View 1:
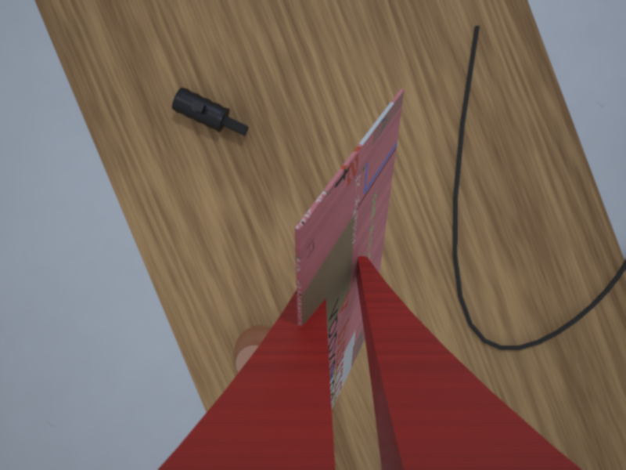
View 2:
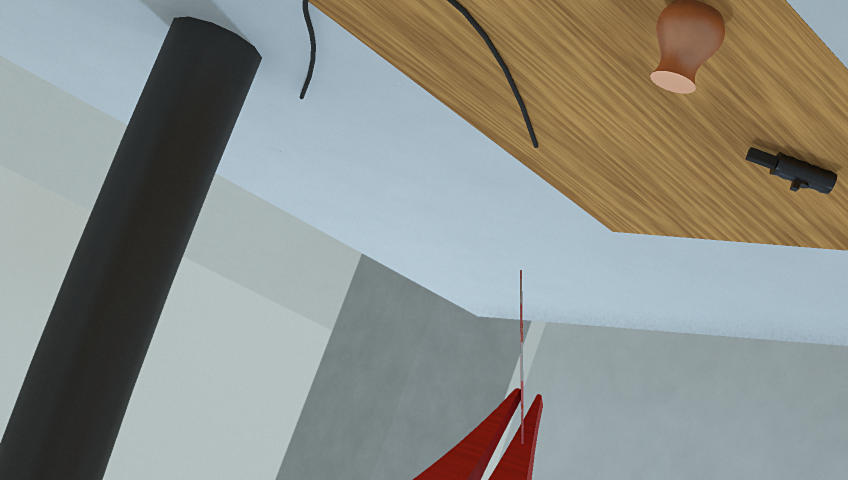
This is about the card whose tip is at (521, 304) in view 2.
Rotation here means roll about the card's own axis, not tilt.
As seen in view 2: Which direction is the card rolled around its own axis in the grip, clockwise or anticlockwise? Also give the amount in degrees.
25.3° anticlockwise

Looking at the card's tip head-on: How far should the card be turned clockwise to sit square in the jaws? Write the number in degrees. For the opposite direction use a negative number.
25.3

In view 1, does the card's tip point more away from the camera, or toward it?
Away
